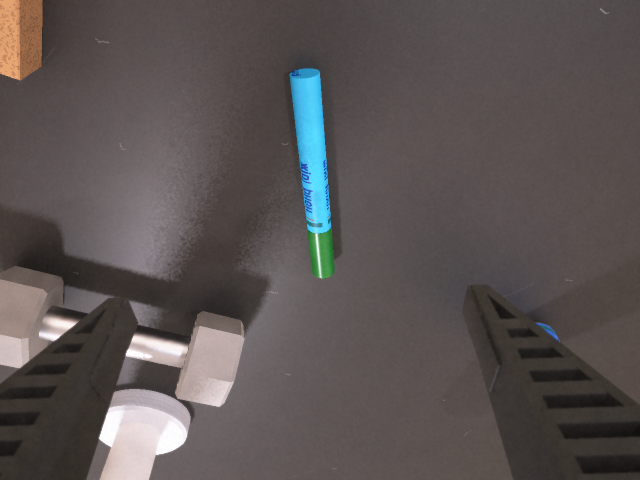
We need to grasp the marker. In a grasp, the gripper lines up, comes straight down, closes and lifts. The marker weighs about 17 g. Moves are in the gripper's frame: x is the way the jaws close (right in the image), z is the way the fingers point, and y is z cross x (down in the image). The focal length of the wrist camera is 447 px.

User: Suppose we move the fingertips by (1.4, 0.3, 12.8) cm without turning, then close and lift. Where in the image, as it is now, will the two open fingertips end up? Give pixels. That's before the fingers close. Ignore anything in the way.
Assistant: (232, 140) and (426, 132)

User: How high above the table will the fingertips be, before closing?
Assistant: 2.0 cm

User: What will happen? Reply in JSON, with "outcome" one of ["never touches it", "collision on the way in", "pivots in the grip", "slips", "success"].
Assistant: {"outcome": "never touches it"}
